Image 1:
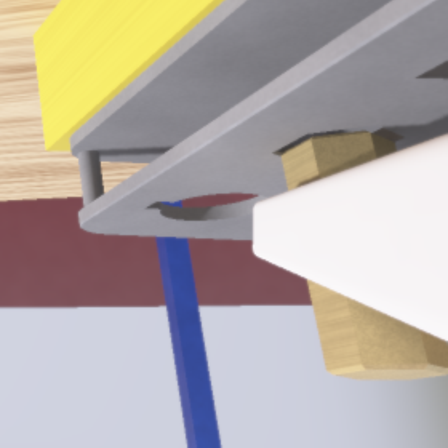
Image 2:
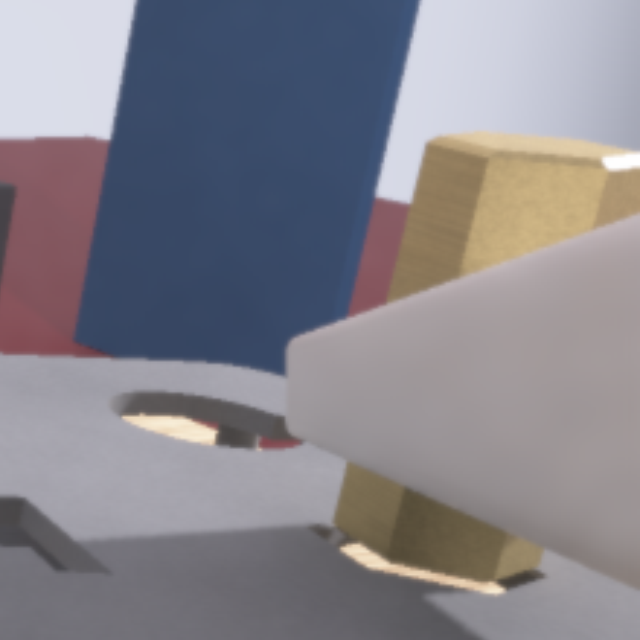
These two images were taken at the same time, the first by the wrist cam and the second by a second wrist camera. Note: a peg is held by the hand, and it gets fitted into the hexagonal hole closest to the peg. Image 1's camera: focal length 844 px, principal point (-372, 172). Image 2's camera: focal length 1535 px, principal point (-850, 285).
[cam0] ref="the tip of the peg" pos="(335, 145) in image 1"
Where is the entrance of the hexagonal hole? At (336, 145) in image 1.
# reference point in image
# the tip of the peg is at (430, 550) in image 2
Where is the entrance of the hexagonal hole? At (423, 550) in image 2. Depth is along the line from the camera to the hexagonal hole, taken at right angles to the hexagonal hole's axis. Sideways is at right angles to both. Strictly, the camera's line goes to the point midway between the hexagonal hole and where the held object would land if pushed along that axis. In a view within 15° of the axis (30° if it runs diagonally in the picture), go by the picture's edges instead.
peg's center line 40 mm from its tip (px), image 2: (534, 162)
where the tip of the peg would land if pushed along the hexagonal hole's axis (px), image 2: (430, 552)
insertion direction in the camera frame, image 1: [0.06, -0.94, 0.33]
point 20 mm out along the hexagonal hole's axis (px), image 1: (360, 249)

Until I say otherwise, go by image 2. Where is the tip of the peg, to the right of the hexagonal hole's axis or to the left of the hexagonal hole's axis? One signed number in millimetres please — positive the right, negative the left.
0.6

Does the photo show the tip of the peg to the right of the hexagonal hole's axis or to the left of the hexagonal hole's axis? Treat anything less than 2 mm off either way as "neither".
neither

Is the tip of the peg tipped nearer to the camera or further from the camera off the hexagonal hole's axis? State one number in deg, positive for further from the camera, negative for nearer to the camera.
0
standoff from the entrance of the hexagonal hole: 0.2 mm
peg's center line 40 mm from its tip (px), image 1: (386, 364)
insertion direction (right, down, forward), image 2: [-0.02, 0.96, 0.26]
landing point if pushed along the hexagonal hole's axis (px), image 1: (335, 144)
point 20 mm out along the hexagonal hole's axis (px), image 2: (471, 363)
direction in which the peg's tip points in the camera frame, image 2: [-0.02, 0.96, 0.27]
